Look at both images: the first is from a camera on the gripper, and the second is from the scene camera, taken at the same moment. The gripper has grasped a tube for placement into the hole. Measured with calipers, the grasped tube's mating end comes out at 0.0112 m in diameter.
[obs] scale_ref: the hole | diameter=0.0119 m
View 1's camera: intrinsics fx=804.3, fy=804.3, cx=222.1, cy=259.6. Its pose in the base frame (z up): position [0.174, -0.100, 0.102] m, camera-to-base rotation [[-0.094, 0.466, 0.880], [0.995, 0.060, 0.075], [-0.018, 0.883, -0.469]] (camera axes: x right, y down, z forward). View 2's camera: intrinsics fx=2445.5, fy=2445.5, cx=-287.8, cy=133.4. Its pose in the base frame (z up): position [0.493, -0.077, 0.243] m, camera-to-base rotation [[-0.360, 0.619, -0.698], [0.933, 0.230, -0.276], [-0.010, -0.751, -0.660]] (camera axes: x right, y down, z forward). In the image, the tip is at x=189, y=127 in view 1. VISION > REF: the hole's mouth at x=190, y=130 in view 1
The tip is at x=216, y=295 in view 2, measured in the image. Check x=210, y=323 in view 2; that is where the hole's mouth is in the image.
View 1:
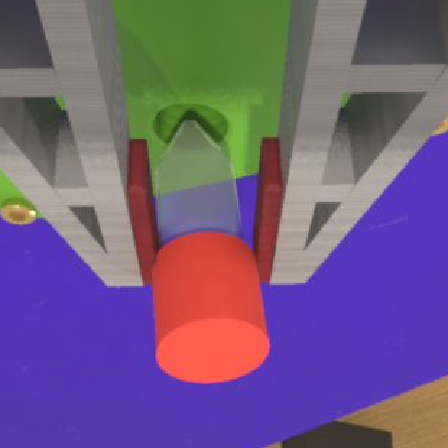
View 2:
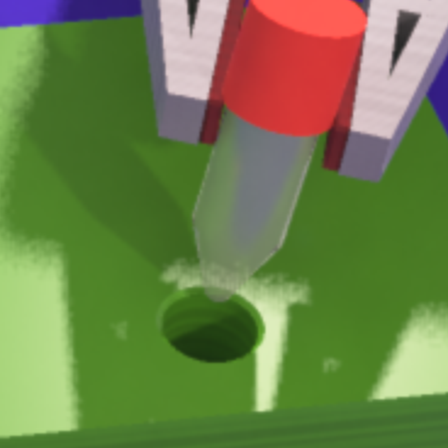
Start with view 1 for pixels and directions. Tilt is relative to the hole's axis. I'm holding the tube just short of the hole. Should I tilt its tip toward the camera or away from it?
Toward the camera.

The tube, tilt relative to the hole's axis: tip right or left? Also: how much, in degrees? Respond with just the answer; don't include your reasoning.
Left, 6°

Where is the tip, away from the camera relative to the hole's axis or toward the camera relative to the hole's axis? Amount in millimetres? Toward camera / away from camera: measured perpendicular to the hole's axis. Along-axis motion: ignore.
Toward, 3.2 mm

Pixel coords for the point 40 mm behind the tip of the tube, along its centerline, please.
x=212, y=347

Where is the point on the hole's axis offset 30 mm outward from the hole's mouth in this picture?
x=182, y=306

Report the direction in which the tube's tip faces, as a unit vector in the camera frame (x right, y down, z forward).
[-0.10, -0.76, 0.64]

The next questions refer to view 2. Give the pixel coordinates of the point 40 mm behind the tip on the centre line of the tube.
x=306, y=13

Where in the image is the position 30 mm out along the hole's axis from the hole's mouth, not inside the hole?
x=242, y=141

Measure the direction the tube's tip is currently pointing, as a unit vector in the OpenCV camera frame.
[-0.16, 0.85, 0.51]

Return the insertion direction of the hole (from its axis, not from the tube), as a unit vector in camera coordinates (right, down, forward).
[0.01, 0.75, 0.66]

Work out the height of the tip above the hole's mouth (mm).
1.8 mm

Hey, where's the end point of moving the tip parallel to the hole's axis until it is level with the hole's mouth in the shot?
x=214, y=305

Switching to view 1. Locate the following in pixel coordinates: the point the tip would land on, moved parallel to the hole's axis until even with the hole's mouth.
x=189, y=117
